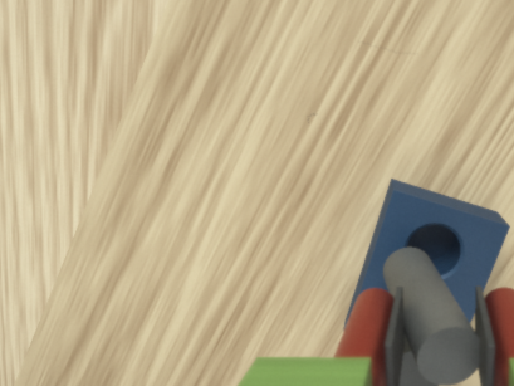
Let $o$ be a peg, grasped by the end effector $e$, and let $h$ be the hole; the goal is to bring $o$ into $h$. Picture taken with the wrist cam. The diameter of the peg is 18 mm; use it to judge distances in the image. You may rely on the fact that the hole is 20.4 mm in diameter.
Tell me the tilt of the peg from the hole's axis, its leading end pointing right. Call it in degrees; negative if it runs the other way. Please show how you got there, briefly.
Leading end at (407, 270)
50 mm back along its center line: (443, 342)
If it were straight, that would be at (420, 334)
The difference has a component of 20.0 px right
At about 3.65 px/mm, that's 20.0 / 3.65 = 5.5 mm
Its rear end leans asin(5.5 / 50) = 6° that way, so its leading end points left
Answer: -6

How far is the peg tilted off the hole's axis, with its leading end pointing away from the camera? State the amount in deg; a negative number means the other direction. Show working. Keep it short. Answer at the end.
Leading end at (407, 270)
50 mm back along its center line: (443, 342)
If it were straight, that would be at (420, 334)
The difference has a component of 14.0 px farther from the camera
At about 3.24 px/mm, that's 14.0 / 3.24 = 4.3 mm
Its rear end leans asin(4.3 / 50) = 5° that way, so its leading end points closer to the camera
Answer: -5

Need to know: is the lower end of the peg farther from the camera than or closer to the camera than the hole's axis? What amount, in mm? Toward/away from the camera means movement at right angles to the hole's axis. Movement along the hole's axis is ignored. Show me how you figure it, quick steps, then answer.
Leading end at (407, 270), hole at (434, 252)
Gap along the axis ≈ 9.5 mm
Pushed straight in, it lands at (406, 261)
Its miss has a component of 1.7 px farther from the camera
Scale that way ≈ 2.53 px/mm
Offset = 1.7 / 2.53 = 0.7 mm
Answer: 0.7 mm farther

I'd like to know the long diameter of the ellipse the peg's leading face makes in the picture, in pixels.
50

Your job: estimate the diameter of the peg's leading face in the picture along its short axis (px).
45

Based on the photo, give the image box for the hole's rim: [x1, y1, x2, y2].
[406, 226, 461, 278]

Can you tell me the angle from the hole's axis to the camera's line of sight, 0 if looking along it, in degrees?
20

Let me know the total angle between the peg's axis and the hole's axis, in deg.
8
